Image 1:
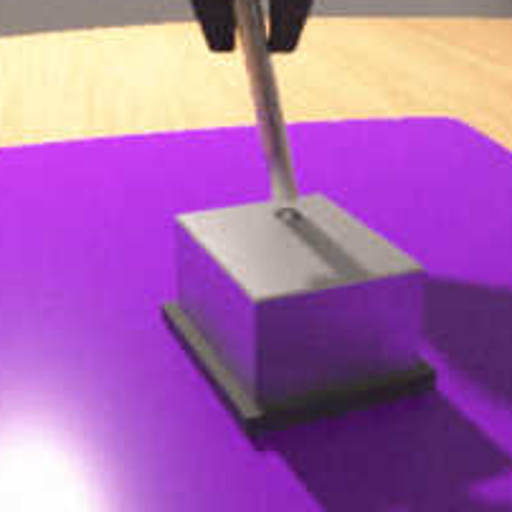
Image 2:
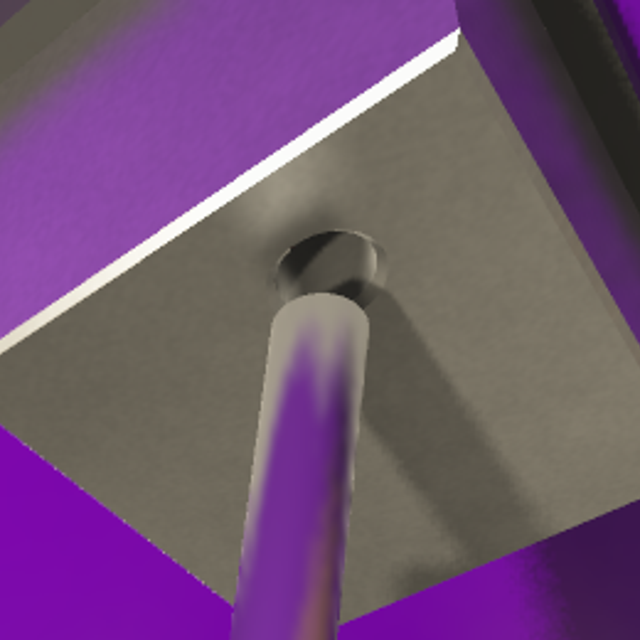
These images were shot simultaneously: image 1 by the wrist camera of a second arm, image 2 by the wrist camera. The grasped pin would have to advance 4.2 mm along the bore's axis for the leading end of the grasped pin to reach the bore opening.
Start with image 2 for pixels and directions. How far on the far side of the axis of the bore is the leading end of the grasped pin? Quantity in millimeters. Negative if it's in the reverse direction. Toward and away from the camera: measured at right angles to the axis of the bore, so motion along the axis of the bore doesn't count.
0

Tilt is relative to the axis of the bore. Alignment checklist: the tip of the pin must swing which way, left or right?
left

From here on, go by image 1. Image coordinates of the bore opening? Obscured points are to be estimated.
(289, 213)

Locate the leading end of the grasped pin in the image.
(285, 198)

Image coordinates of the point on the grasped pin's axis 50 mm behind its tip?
(248, 13)

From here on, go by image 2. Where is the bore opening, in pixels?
(326, 280)

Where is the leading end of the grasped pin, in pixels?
(319, 330)

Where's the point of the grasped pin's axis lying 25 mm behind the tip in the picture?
(284, 623)

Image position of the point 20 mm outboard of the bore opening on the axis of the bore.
(357, 504)

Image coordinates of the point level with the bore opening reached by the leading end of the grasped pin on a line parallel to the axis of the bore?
(313, 286)

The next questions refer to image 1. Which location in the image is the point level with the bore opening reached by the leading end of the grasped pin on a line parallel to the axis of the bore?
(285, 213)

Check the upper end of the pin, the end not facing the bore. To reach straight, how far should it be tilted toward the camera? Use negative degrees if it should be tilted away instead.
2°

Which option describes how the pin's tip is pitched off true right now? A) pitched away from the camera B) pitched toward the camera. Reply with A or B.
B
